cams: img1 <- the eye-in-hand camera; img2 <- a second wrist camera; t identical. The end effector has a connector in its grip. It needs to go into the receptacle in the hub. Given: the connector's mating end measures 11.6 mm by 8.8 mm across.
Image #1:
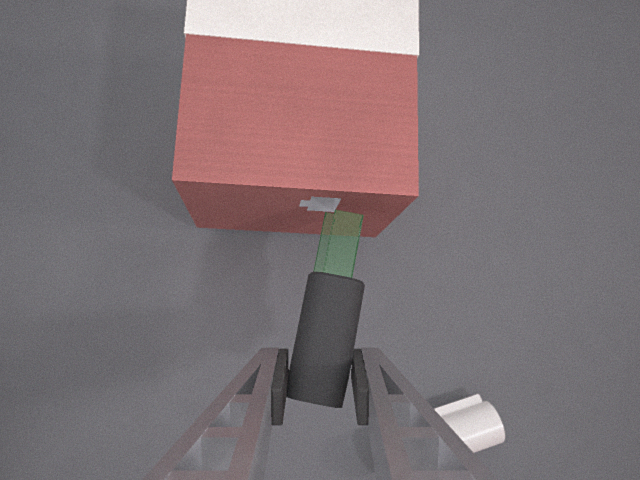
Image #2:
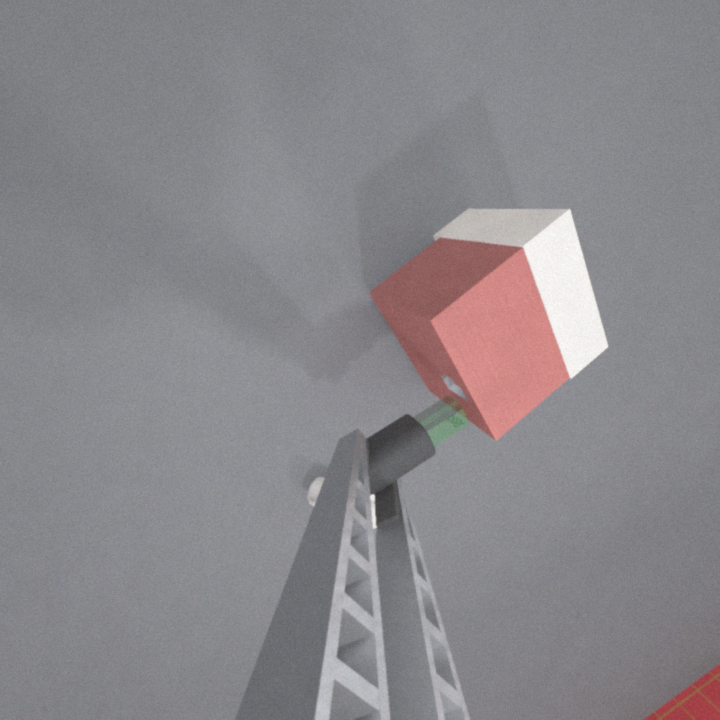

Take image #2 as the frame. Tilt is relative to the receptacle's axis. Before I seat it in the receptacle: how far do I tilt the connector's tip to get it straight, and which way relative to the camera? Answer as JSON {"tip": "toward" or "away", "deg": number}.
{"tip": "toward", "deg": 6}
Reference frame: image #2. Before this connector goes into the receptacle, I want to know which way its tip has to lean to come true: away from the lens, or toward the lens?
Toward the lens
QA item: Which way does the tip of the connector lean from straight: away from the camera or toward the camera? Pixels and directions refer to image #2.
The tip leans 6° away from the camera.
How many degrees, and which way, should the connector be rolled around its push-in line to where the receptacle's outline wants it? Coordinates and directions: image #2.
7° clockwise.
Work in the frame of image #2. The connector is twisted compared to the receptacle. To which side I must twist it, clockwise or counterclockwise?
Clockwise
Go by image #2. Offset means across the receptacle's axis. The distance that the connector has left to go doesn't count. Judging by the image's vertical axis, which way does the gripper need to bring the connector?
Up
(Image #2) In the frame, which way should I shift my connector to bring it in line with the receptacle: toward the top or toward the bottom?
top
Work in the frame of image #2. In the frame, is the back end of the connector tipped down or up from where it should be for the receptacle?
up
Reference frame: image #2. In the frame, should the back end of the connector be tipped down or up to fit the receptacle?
down
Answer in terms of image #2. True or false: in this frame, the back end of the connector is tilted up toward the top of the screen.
True
